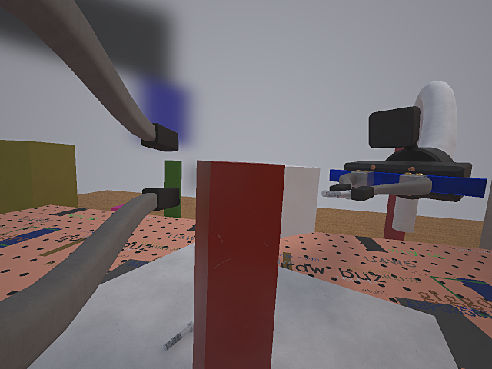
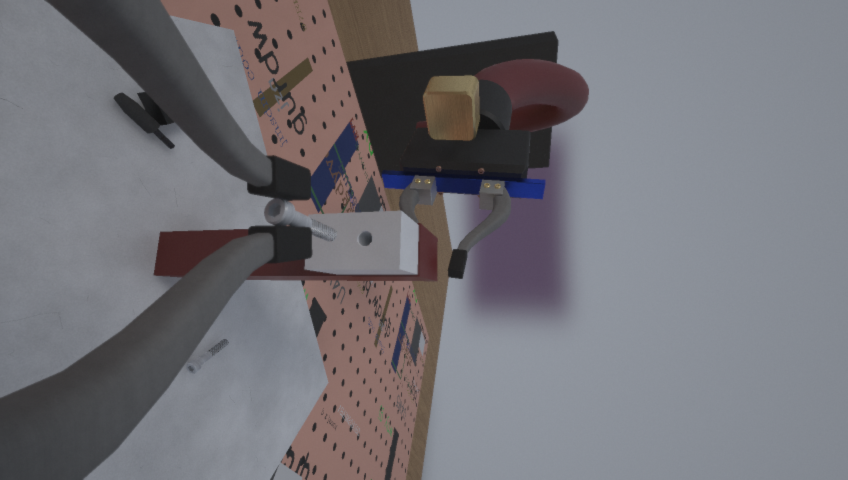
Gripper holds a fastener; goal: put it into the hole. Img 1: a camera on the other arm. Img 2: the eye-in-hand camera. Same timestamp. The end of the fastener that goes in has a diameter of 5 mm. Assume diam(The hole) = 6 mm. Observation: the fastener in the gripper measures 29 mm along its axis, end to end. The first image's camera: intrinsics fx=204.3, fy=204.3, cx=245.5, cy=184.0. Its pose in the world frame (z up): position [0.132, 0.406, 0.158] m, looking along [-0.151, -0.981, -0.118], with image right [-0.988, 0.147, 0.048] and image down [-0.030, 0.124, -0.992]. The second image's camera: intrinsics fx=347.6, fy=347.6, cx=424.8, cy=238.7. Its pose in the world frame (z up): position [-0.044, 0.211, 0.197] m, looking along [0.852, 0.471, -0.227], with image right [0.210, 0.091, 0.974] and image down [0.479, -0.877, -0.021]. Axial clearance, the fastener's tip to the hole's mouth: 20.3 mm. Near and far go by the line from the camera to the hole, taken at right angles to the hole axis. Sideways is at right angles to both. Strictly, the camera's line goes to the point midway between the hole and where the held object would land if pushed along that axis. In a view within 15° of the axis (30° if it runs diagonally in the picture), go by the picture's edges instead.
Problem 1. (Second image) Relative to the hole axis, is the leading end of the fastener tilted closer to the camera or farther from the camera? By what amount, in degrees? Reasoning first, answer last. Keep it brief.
Leading end at (331, 235)
20 mm back along its center line: (295, 219)
If it were straight, that would be at (298, 223)
The difference has a component of 4.2 px farther from the camera
At about 2.89 px/mm, that's 4.2 / 2.89 = 1.5 mm
Its back end leans asin(1.5 / 20) = 4° that way, so its leading end points closer to the camera
=> closer, 4°
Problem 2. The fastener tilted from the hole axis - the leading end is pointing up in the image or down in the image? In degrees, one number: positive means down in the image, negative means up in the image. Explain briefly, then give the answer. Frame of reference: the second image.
Leading end at (331, 235)
20 mm back along its center line: (295, 219)
If it were straight, that would be at (298, 223)
The difference has a component of 2.4 px up in the image
At about 3.36 px/mm, that's 2.4 / 3.36 = 0.7 mm
Its back end leans asin(0.7 / 20) = 2° that way, so its leading end points down in the image
=> 2
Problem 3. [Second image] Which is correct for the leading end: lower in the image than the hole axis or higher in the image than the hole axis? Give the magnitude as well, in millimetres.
lower, 3.5 mm
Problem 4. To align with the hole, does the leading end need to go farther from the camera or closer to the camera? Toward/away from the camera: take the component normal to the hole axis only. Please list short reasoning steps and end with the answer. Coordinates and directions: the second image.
The second image: leading end at (331, 235), hole at (364, 238)
The first image: leading end at (323, 193), hole at (305, 189)
Let g be the gap along the axis, d the offset away from the second image's camera, and s the offset downward in the second image
s ≈ 3.5 mm
In the second image it looks 11.3 mm out along the axis: 0.42 g + 0.91 d - 0.03 s = 11.3
In the first image it looks 12.8 mm out along the axis: 0.72 g + 0.14 d - 0.68 s = 12.8
Solving: g = 20.5 mm, d = 3.1 mm
=> closer
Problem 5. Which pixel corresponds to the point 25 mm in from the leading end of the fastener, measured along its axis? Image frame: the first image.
(347, 194)
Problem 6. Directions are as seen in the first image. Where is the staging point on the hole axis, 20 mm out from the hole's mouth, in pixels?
(326, 188)
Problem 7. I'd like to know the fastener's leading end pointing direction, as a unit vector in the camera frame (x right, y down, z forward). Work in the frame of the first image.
[-0.91, -0.05, -0.41]
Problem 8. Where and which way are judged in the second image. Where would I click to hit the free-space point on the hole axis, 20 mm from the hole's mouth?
(342, 229)
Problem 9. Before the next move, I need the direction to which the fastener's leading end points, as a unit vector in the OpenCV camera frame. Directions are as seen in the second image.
[0.28, 0.23, 0.93]
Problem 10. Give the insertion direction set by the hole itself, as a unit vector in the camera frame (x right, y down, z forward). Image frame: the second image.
[0.23, 0.17, 0.96]
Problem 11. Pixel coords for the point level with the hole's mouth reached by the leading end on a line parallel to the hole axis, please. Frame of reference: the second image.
(355, 244)
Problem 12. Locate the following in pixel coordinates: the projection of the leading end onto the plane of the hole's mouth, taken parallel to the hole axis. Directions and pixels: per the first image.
(302, 194)
